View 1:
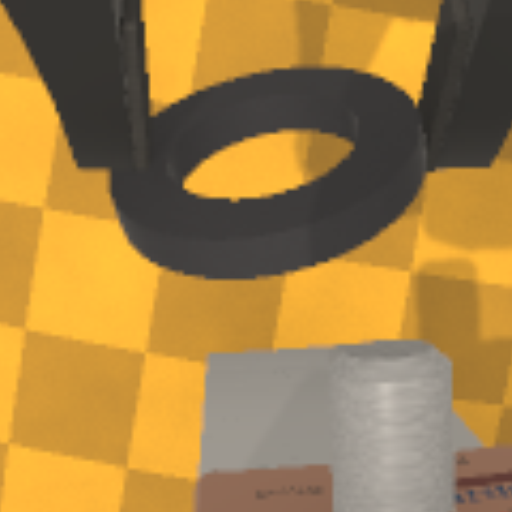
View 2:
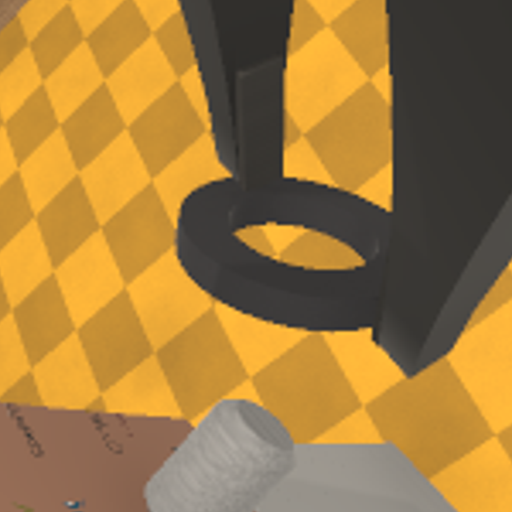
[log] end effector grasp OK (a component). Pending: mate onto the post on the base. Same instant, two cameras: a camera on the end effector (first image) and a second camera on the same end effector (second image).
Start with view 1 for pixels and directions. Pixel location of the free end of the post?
[388, 348]
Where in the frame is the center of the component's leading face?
[271, 181]
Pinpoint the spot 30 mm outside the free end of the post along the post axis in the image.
[373, 75]
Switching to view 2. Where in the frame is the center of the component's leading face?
[297, 260]
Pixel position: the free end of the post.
[265, 424]
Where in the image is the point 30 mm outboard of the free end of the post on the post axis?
[410, 256]
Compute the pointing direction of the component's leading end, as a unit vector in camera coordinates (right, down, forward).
[-0.18, 0.89, 0.42]
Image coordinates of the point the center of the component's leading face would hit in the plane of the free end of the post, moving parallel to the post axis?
[210, 364]
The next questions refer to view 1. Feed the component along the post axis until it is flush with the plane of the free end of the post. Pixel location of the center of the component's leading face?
[281, 360]
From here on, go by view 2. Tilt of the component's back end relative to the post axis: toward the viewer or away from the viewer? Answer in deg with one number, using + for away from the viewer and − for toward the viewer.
-22
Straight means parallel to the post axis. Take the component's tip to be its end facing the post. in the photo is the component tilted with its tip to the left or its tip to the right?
right
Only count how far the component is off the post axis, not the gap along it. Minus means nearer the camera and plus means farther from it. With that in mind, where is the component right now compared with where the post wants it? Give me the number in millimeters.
+4 mm
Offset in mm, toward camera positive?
-4 mm
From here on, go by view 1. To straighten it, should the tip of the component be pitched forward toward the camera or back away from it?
The tip should be pitched forward toward the camera.
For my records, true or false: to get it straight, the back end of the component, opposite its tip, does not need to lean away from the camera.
False
